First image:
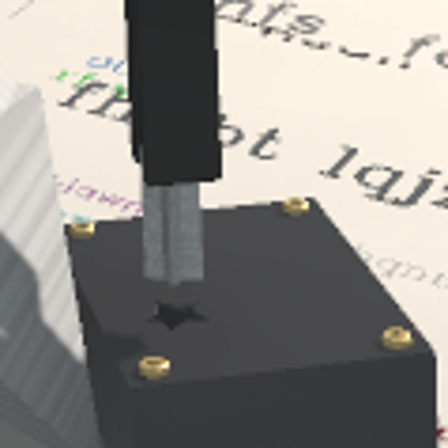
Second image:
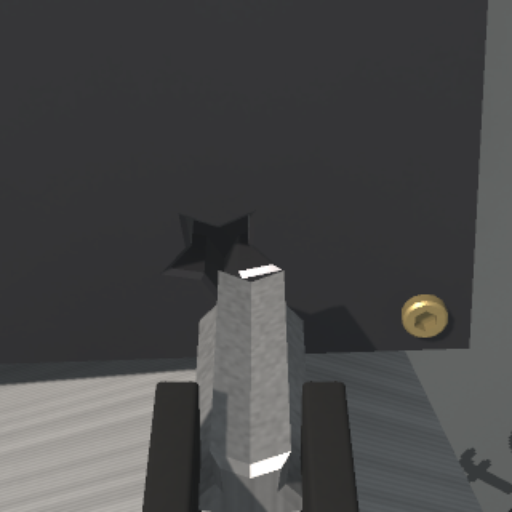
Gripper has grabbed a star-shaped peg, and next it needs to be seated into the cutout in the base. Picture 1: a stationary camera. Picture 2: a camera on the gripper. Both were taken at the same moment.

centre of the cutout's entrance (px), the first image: (173, 314)
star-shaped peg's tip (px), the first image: (175, 277)
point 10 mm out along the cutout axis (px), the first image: (171, 263)
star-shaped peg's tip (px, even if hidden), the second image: (251, 302)
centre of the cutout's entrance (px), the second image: (220, 255)
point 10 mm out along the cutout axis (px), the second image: (217, 311)
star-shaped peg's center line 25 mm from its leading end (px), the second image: (250, 485)
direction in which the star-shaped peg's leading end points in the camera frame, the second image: [0.00, -0.43, 0.90]
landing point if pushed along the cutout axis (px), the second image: (251, 255)
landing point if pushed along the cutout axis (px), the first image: (177, 321)
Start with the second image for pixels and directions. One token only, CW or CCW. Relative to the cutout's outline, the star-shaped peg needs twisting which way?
CCW
